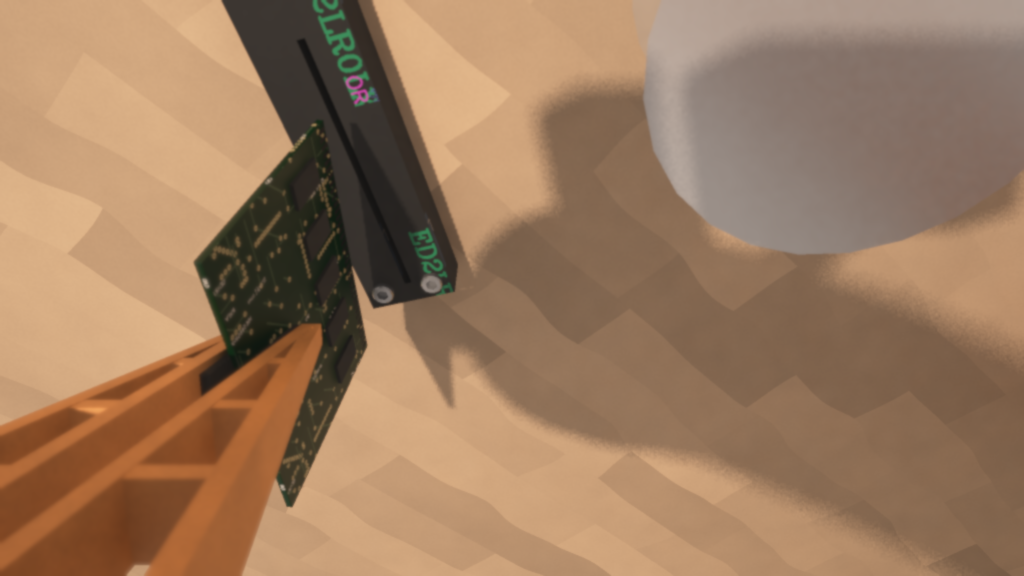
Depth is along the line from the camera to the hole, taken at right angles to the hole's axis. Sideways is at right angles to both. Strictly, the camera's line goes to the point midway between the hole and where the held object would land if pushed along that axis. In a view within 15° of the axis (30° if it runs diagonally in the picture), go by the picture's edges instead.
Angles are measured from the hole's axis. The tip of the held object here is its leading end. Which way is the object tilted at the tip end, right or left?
Right

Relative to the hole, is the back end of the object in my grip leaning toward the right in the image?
No

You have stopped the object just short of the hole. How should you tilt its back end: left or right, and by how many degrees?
Right, 7°

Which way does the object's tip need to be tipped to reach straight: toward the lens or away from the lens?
Away from the lens, by 6°.

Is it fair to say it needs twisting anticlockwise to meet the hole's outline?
Yes

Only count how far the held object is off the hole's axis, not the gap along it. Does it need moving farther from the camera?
No.

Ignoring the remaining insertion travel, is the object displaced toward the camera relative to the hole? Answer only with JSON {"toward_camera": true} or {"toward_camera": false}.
{"toward_camera": false}
